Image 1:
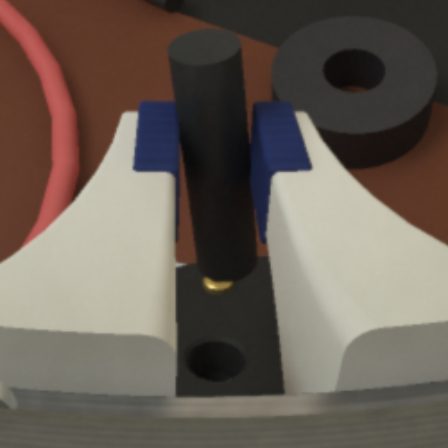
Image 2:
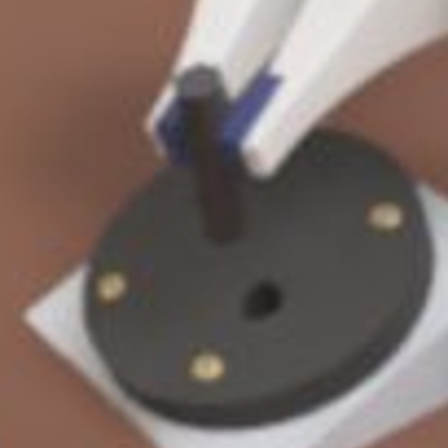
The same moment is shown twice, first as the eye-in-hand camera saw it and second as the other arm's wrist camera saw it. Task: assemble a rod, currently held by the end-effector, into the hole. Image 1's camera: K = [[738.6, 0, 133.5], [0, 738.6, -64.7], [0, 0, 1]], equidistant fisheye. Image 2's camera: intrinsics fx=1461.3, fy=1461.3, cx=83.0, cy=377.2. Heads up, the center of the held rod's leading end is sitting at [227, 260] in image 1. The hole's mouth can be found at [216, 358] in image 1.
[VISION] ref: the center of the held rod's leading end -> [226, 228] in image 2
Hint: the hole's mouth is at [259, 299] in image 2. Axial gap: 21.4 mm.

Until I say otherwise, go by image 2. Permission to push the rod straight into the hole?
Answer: Not yet. Swing the rod's tail end 10 degrees to the left, pivoting on its tip. Shift the rod 0.7 mm toward the viewer. Then push it straight in.
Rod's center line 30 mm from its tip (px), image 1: [209, 90]
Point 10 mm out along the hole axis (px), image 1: [219, 314]
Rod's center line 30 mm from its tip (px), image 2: [202, 108]
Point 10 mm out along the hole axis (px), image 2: [244, 268]
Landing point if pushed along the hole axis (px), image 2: [259, 297]
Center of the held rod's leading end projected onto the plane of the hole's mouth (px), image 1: [218, 360]
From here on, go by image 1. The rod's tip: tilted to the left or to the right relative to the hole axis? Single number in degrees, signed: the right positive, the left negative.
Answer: +7
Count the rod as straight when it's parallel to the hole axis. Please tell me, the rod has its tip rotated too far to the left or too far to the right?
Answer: Too far to the right.
